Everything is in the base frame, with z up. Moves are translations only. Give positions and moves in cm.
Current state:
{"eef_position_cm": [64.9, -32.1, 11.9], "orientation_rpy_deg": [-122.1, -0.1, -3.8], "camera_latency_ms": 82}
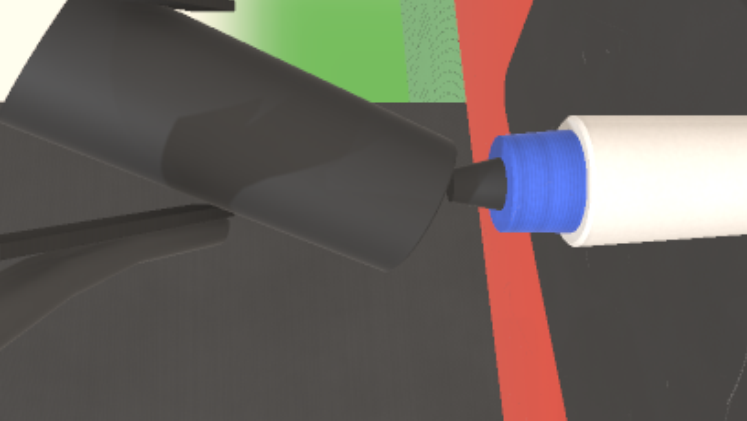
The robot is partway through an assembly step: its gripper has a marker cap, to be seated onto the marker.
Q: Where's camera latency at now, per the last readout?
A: 82 ms

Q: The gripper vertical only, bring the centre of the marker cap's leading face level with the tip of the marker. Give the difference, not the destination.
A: [0.0, 0.0, -0.4]

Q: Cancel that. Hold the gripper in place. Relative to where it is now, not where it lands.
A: [0.0, 0.0, 0.0]
